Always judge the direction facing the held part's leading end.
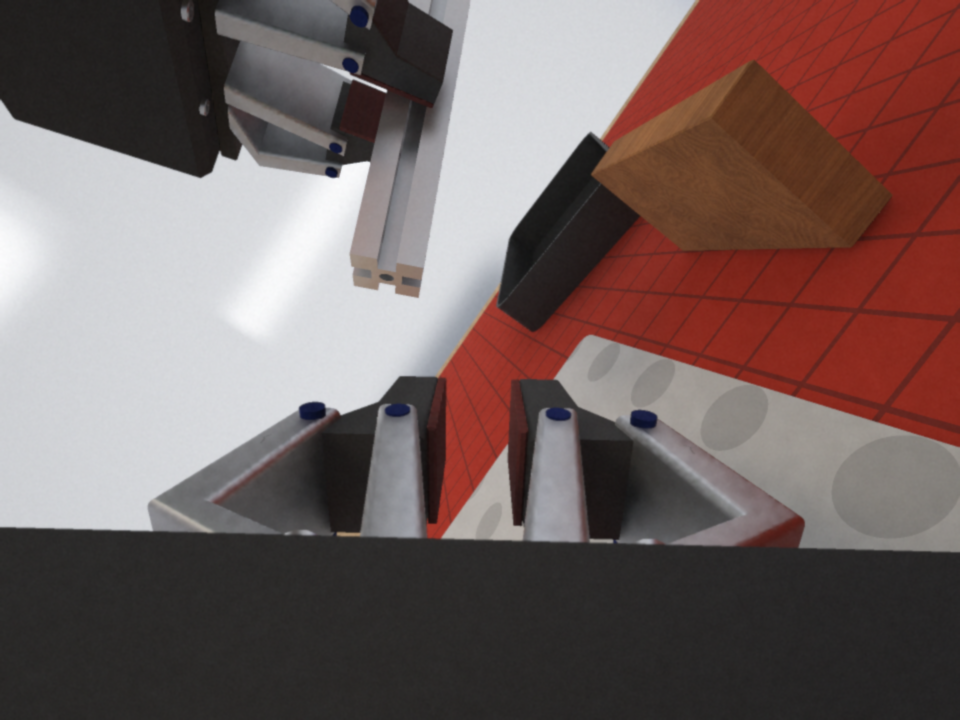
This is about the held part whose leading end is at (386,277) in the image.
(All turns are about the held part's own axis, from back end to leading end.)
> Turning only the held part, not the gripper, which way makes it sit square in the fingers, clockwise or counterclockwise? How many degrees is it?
12° clockwise
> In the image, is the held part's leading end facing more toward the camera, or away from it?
Toward
